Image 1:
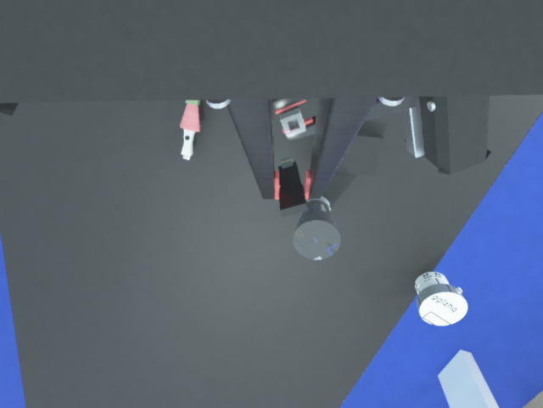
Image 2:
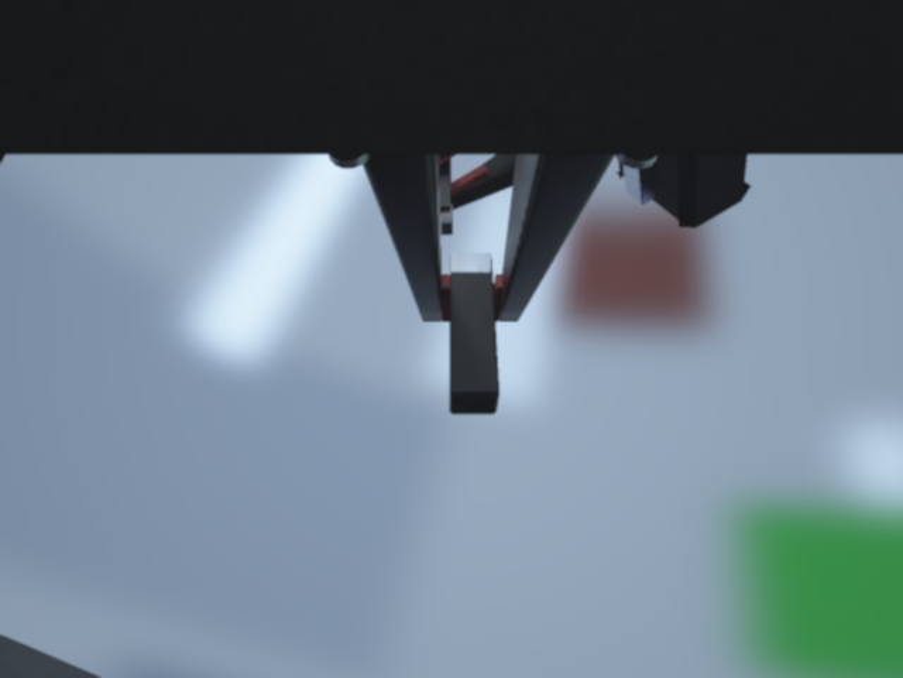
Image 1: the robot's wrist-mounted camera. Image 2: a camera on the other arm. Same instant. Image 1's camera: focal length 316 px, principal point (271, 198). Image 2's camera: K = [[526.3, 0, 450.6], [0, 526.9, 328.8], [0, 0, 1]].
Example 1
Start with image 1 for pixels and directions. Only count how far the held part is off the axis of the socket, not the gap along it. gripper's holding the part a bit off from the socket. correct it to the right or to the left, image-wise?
to the right
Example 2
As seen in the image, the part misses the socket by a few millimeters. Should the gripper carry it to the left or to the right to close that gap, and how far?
To the right, 5.6 mm
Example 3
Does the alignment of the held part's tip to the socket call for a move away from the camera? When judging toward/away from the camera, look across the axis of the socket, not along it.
No
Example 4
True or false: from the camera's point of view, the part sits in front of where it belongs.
False
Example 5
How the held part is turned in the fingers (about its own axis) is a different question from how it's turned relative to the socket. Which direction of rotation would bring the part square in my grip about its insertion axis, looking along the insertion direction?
Clockwise
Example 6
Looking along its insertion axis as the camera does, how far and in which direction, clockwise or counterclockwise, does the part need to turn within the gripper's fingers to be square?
It needs to turn 17° clockwise in the fingers.
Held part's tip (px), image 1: (287, 161)
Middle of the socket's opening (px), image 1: (293, 125)
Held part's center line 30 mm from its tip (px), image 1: (292, 200)
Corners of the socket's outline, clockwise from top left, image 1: (286, 122), (296, 119), (299, 128), (290, 131)
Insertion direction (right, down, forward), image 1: [-0.03, -0.61, 0.79]
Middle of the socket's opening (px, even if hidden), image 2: (470, 266)
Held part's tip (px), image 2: (444, 229)
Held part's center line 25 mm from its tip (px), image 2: (444, 171)
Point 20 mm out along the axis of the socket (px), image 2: (468, 211)
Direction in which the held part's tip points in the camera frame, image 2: [0.00, 0.83, -0.56]
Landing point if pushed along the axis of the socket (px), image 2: (443, 283)
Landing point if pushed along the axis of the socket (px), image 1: (284, 141)
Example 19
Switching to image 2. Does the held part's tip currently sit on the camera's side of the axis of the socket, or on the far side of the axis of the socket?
Far side
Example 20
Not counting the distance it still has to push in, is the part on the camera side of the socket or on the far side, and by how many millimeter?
On the far side, 7.0 mm.
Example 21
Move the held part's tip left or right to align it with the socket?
Right
